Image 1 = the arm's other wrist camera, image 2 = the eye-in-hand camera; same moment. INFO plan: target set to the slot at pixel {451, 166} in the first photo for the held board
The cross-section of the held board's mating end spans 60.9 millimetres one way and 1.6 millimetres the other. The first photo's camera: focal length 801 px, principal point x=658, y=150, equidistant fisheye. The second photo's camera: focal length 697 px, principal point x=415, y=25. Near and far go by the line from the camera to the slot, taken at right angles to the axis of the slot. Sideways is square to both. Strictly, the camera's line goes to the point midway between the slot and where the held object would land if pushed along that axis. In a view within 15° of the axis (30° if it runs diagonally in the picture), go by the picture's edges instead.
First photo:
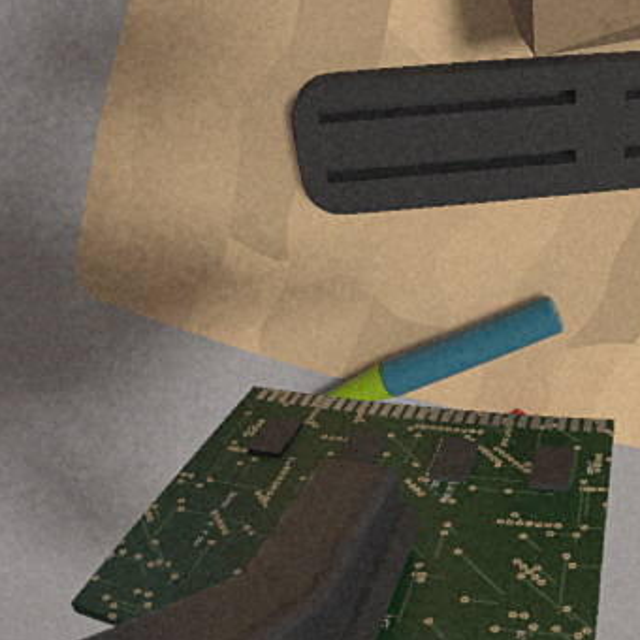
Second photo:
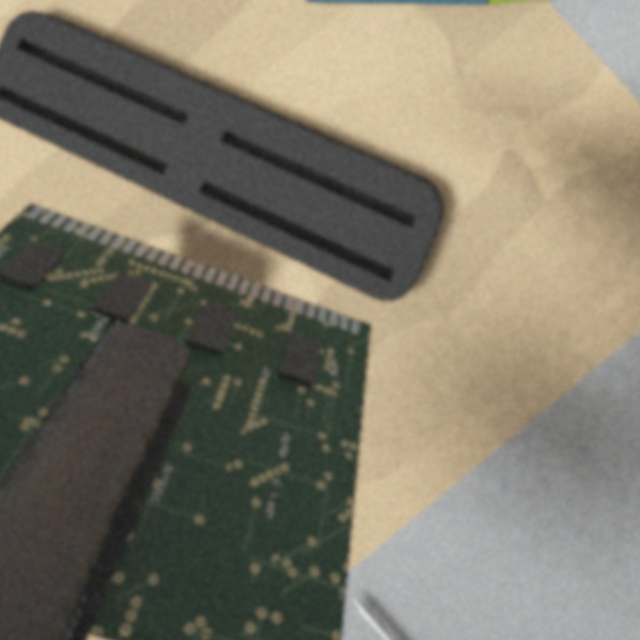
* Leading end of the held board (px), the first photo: x=423, y=409
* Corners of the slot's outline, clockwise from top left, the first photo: x=325, y=169, x=575, y=148, x=575, y=162, x=328, y=183
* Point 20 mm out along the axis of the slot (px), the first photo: x=454, y=208
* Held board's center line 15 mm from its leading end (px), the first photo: x=397, y=463
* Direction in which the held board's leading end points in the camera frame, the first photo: [0.00, -0.23, 0.97]
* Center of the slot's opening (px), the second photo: x=315, y=177
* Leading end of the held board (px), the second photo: x=203, y=267
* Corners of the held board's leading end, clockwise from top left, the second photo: x=37, y=203, x=366, y=321, x=363, y=328, x=34, y=211
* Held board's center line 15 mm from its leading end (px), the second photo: x=174, y=324
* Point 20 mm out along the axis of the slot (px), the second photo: x=293, y=186
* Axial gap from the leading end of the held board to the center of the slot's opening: 85 mm
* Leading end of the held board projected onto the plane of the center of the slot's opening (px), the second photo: x=335, y=197
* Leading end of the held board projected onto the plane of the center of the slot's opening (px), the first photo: x=419, y=158

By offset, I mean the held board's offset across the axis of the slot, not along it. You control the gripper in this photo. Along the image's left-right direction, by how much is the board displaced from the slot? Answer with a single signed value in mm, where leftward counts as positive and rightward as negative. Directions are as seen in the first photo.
+8 mm

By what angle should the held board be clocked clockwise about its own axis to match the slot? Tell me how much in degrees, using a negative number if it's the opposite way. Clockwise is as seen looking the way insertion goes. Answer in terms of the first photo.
-1

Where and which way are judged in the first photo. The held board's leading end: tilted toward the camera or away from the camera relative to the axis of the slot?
Away

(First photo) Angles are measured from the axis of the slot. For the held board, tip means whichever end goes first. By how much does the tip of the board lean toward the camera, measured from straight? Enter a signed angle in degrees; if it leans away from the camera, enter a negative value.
-14°

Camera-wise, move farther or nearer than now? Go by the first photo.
Farther

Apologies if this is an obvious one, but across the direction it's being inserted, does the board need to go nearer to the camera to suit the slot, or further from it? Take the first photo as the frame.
further

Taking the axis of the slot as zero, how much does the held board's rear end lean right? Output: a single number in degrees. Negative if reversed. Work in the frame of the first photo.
-16

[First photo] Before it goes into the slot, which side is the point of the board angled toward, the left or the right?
It's angled toward the right.

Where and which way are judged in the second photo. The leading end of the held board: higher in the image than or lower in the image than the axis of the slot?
Lower
